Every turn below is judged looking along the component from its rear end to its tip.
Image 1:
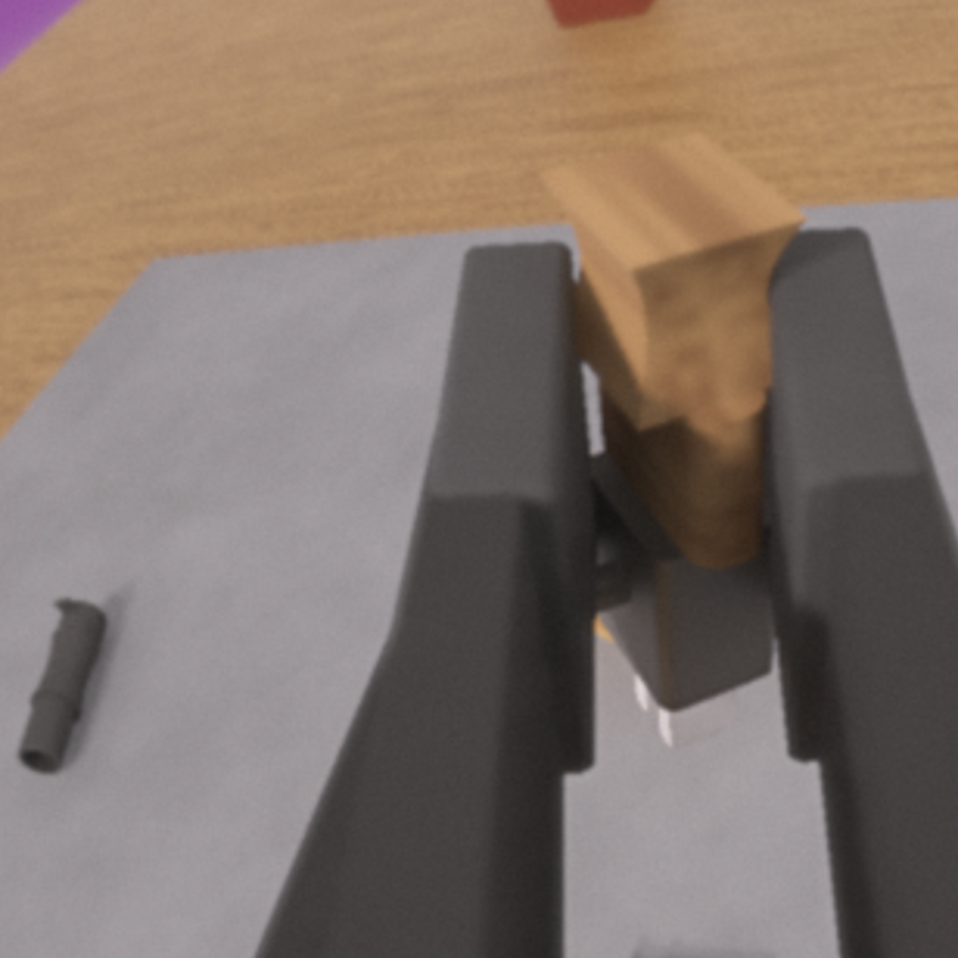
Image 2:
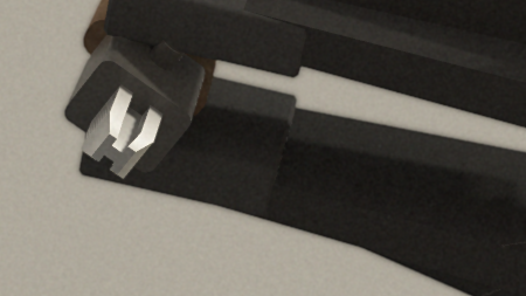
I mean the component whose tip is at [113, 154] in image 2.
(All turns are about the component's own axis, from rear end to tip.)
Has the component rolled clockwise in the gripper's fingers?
No
